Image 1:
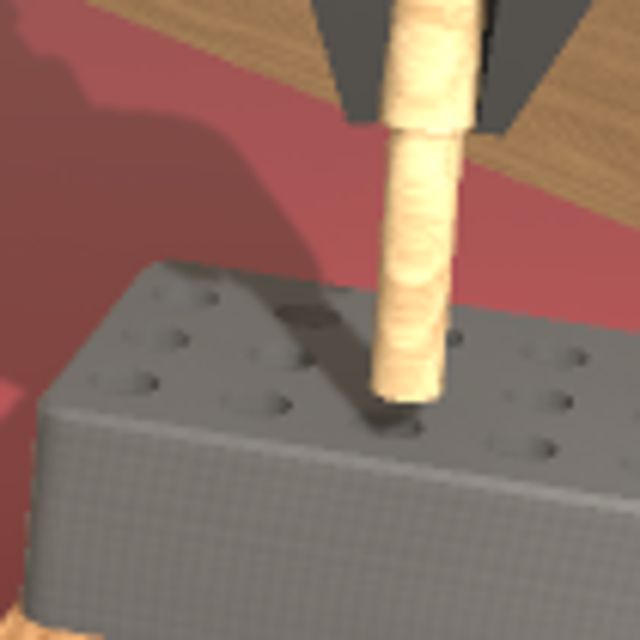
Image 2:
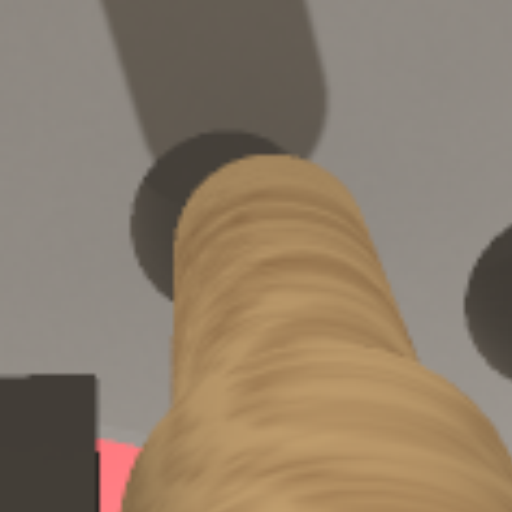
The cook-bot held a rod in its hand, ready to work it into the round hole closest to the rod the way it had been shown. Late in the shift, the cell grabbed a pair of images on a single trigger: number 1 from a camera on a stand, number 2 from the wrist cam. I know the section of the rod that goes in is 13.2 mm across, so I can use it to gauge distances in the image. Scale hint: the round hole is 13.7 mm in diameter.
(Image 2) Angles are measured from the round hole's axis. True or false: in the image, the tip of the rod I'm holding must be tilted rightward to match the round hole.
False
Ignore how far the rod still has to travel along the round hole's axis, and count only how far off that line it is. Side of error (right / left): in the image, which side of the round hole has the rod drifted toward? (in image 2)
Right
